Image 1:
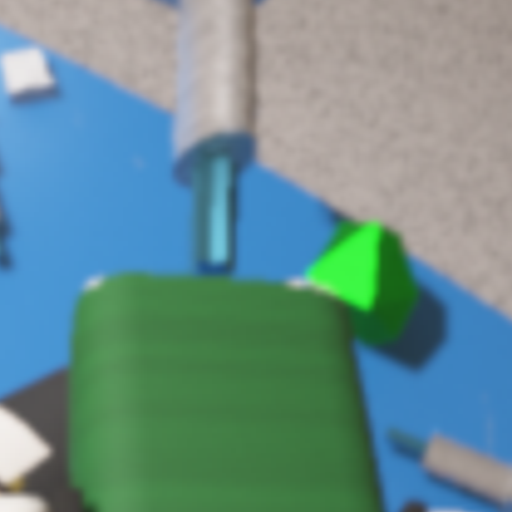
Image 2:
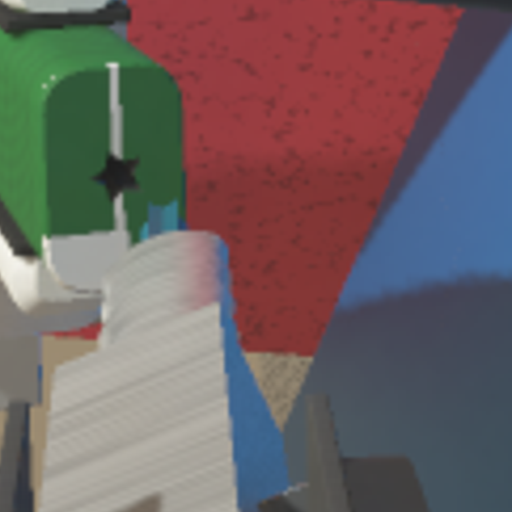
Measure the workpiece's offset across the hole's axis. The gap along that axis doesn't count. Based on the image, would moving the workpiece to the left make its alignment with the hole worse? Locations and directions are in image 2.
No
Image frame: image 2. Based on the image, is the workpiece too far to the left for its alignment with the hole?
No
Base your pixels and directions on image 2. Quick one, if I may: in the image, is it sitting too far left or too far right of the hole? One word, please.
right
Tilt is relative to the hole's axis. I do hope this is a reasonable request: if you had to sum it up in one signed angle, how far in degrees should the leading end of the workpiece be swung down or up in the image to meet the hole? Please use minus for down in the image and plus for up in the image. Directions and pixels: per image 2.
-5.5°
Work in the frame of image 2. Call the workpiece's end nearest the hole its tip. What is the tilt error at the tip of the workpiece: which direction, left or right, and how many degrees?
Right, 14.1°
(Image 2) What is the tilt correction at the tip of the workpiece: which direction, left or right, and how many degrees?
Left, 14.1°
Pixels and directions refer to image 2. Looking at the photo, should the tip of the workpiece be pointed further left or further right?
It should be pointed further left.
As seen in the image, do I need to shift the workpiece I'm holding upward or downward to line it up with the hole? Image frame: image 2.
upward
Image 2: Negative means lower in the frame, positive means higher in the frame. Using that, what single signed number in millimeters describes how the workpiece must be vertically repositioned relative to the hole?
+1.9 mm
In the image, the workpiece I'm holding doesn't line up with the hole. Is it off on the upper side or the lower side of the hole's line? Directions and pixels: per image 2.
lower
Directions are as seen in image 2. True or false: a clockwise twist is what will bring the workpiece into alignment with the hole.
True
